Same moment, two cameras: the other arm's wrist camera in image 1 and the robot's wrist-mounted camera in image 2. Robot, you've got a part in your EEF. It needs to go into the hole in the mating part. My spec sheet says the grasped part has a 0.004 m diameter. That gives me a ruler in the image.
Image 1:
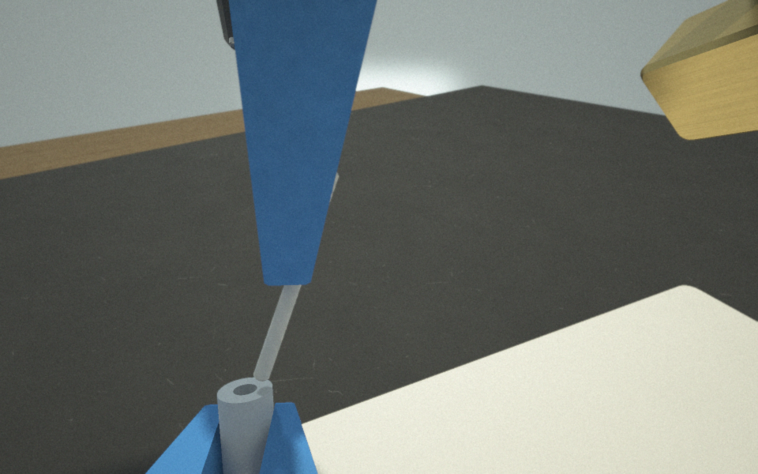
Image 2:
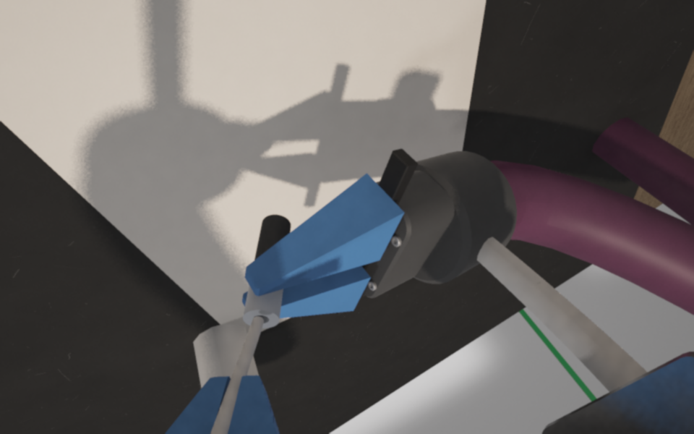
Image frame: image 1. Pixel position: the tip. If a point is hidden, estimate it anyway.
(260, 378)
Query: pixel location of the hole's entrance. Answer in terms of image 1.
(245, 389)
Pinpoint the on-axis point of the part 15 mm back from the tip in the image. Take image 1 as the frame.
(279, 323)
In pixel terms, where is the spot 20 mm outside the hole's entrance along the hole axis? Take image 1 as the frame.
(239, 312)
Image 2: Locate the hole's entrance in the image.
(261, 319)
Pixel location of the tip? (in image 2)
(258, 319)
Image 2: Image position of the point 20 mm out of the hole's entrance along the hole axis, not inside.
(252, 373)
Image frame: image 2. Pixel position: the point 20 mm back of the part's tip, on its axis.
(244, 362)
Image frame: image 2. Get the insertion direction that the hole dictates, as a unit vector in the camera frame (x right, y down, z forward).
[-0.02, -0.72, 0.70]
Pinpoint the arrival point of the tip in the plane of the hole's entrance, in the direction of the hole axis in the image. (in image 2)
(259, 314)
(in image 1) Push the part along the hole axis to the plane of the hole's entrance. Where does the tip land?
(260, 387)
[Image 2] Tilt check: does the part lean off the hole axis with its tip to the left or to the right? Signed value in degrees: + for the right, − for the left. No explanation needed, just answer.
6.4
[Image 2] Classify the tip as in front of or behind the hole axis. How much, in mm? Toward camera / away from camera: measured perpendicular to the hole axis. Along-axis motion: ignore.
4 mm in front
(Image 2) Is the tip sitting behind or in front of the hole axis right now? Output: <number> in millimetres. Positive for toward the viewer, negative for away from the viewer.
4
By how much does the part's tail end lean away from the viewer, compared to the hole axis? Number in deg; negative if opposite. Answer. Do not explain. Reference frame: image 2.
-20.6
